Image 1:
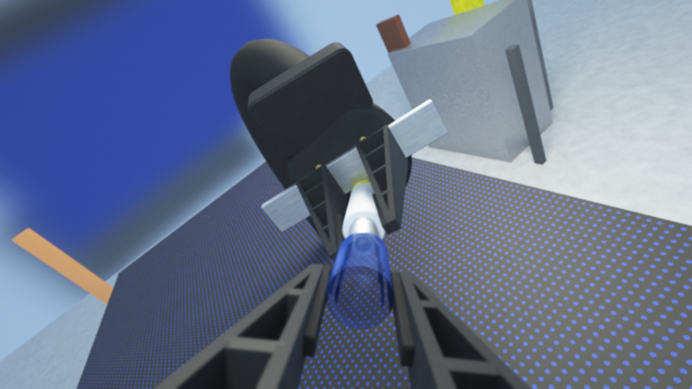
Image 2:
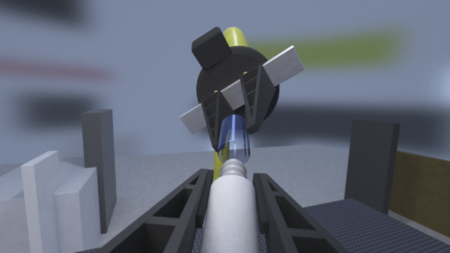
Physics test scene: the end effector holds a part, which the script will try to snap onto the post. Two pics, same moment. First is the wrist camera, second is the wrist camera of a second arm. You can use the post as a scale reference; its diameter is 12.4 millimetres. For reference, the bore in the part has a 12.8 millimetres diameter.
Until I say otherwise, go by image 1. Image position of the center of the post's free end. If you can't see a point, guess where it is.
(362, 244)
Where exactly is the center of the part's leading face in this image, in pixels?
(362, 255)
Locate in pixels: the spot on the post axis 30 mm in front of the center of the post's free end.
(361, 282)
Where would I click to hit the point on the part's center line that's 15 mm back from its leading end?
(361, 273)
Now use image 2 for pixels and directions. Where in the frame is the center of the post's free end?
(233, 166)
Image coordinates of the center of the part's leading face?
(233, 154)
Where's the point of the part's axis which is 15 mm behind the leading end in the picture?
(234, 138)
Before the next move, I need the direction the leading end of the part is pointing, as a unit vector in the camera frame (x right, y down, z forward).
[-0.06, 0.50, -0.87]
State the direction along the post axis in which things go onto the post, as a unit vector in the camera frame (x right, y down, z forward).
[-0.07, 0.46, -0.89]
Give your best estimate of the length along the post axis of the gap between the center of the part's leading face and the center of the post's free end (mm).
10.8
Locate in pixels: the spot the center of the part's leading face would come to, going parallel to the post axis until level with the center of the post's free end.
(233, 167)
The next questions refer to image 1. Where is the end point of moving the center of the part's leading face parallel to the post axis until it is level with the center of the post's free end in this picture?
(363, 244)
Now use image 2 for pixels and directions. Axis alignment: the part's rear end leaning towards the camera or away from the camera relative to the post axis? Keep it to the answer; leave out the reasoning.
towards
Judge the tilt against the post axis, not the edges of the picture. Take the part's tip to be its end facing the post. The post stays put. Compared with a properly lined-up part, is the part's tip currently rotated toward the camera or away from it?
The tip is rotated 2° away from the camera.
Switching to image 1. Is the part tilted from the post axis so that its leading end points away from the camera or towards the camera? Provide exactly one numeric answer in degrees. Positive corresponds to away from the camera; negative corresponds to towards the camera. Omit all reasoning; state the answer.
2
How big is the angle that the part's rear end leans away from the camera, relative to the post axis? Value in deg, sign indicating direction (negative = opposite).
-2
